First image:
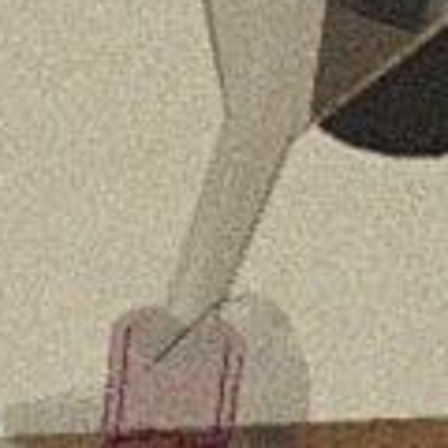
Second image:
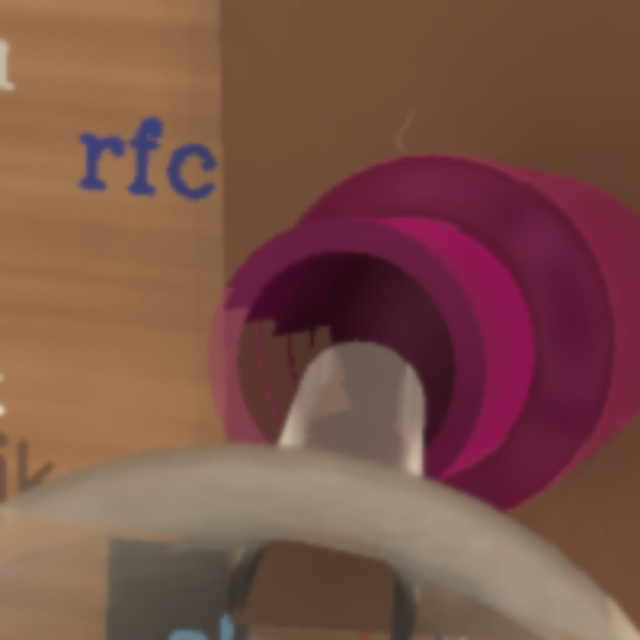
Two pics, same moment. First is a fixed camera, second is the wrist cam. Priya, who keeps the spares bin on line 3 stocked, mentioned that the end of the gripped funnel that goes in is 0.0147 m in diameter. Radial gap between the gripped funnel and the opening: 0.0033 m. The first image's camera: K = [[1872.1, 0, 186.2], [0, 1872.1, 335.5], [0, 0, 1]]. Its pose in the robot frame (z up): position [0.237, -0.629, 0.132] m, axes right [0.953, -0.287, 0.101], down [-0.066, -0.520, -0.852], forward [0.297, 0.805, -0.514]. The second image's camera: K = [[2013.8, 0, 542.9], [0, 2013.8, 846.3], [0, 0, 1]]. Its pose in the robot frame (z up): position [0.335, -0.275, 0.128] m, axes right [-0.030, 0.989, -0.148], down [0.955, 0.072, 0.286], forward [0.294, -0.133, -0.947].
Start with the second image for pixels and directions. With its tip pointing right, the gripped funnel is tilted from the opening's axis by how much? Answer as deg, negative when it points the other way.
-8
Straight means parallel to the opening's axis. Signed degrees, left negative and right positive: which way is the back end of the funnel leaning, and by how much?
+8°
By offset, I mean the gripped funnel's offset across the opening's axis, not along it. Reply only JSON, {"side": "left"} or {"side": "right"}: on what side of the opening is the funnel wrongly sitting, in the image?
{"side": "right"}
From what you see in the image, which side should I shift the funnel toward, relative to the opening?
The left
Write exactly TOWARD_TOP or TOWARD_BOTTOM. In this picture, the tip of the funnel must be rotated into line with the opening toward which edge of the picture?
TOWARD_BOTTOM
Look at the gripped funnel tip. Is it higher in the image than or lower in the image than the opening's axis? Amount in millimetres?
3 mm lower
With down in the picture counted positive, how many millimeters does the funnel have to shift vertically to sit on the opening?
-3 mm
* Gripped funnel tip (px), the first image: (189, 314)
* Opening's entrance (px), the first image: (178, 337)
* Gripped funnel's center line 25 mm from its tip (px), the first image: (231, 202)
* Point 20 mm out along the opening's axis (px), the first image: (187, 252)
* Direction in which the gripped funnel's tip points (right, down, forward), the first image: [-0.34, 0.90, 0.27]
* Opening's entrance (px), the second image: (345, 367)
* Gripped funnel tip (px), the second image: (361, 401)
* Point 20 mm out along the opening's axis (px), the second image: (289, 381)
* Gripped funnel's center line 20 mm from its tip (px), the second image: (344, 491)
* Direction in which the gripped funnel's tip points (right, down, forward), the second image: [0.00, -0.57, 0.82]
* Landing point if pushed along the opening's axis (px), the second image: (370, 398)
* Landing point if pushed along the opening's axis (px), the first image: (187, 330)
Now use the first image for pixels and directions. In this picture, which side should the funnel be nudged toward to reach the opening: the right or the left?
It should be nudged toward the left.
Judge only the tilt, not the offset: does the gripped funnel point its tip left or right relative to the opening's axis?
Left
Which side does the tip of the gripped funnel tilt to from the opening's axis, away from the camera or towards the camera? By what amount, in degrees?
15° towards
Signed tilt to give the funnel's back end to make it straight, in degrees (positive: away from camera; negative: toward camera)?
-15°
